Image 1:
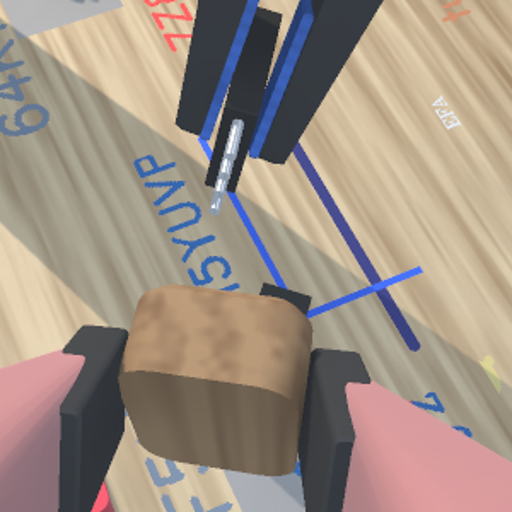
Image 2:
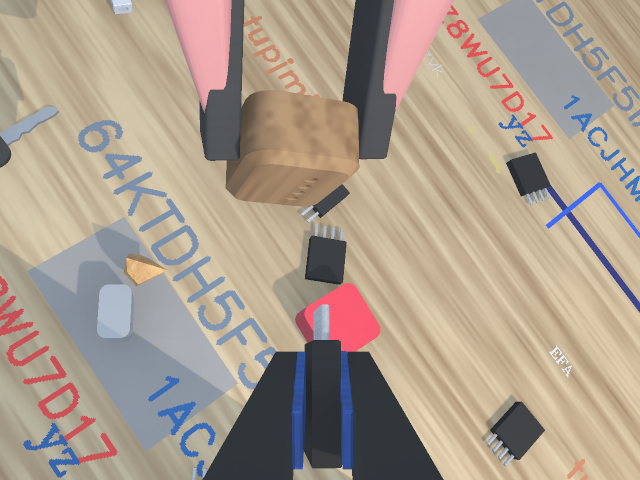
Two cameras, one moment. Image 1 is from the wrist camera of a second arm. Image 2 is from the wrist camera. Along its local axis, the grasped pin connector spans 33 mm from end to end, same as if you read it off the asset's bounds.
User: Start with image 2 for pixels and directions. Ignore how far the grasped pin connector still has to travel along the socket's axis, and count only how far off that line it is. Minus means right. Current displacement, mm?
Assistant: -5 mm

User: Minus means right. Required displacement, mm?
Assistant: 5 mm

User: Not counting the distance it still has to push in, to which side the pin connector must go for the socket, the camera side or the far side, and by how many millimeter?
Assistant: To the far side, 2 mm.

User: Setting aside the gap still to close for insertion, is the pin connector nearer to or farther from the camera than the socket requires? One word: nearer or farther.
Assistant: nearer
